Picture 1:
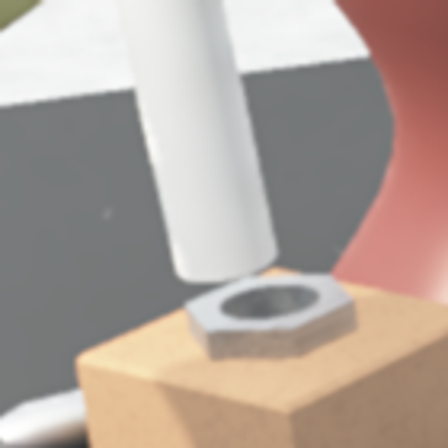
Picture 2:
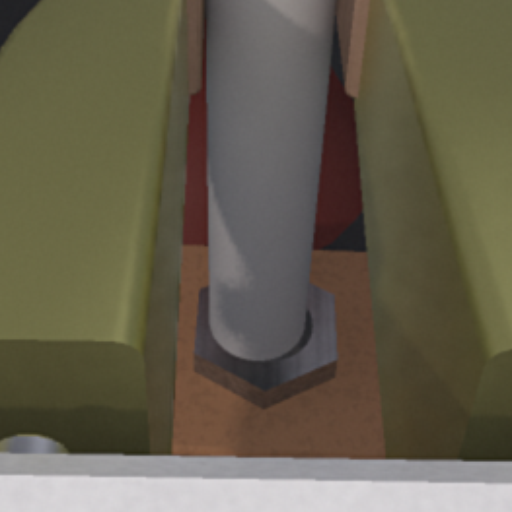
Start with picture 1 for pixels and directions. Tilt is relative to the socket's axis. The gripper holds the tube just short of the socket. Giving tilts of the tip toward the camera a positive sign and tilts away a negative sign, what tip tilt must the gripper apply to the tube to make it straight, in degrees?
+3°

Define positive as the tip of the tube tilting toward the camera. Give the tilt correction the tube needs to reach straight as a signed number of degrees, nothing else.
3

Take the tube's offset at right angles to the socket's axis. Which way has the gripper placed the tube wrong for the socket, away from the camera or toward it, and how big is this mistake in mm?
Toward the camera, 3.1 mm.

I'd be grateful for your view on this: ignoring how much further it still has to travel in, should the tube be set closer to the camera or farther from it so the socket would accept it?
farther

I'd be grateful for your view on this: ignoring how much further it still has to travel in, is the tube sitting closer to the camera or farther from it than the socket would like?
closer

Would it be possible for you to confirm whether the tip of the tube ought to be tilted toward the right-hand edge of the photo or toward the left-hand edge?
It ought to be tilted toward the left-hand edge.

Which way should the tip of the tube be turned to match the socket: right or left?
Left

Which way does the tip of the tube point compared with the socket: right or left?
Right

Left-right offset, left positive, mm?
6.3 mm

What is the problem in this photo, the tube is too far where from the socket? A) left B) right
A
